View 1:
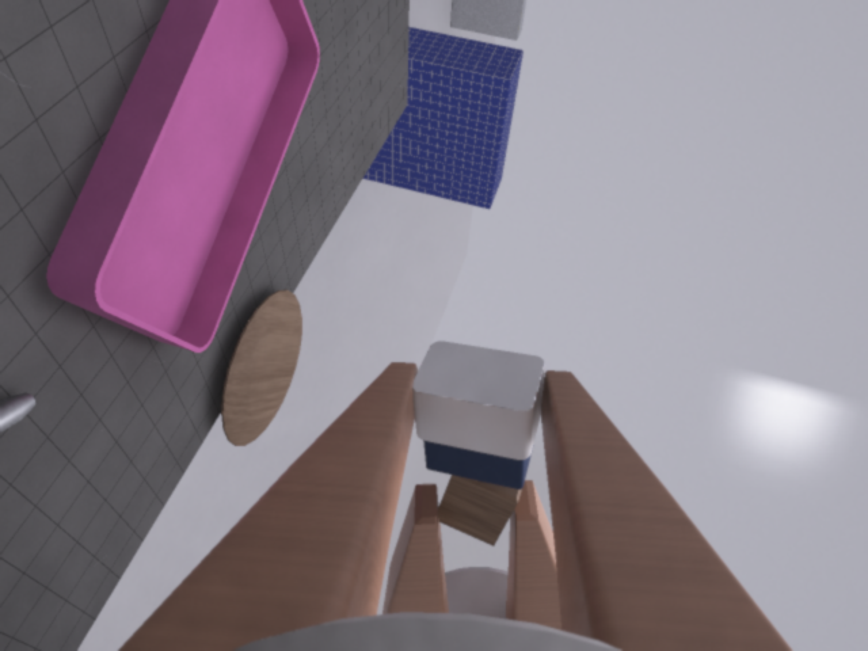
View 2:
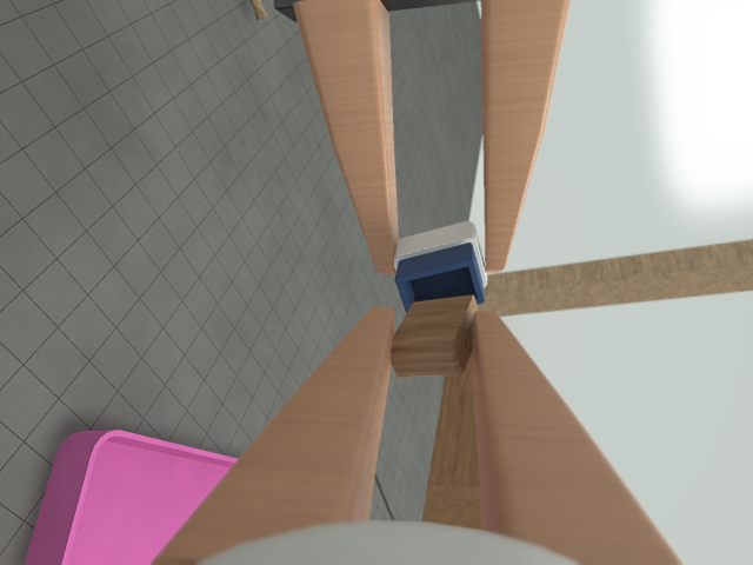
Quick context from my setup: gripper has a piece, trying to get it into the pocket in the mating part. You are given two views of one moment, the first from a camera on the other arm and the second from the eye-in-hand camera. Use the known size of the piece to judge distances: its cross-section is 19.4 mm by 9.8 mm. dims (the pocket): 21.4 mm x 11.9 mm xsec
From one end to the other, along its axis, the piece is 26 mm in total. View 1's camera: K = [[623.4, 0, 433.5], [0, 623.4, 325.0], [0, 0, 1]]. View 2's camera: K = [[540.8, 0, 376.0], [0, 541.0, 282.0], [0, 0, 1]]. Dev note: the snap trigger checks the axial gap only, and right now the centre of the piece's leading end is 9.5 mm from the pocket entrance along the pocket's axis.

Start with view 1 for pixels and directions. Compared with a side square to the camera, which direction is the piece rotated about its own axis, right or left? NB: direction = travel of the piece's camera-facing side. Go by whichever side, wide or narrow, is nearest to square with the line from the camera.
right

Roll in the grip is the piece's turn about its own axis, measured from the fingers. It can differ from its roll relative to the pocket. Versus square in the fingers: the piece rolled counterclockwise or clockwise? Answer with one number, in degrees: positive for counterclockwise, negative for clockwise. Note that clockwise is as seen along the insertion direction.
+20.2

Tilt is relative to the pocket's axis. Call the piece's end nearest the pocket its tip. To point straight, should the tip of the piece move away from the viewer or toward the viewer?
away

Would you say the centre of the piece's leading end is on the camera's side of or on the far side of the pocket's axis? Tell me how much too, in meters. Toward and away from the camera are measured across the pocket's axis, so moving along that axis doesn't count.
far side, 0.002 m
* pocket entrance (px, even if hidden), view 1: [480, 456]
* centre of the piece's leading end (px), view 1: [490, 473]
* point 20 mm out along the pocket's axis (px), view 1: [481, 502]
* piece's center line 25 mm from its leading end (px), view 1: [468, 519]
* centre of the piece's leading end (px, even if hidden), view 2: [448, 311]
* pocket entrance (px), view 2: [439, 290]
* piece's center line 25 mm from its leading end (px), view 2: [423, 361]
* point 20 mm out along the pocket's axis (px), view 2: [439, 323]
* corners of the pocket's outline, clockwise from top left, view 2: [402, 282], [468, 266], [477, 299], [412, 313]
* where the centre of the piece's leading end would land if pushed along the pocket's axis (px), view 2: [448, 296]
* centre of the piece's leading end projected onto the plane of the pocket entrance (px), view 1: [489, 450]

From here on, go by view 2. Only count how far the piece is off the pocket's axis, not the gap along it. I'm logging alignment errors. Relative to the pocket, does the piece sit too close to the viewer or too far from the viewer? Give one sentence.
It sits too far from the viewer.

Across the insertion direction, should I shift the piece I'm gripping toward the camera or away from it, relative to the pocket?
I should shift it toward the camera.
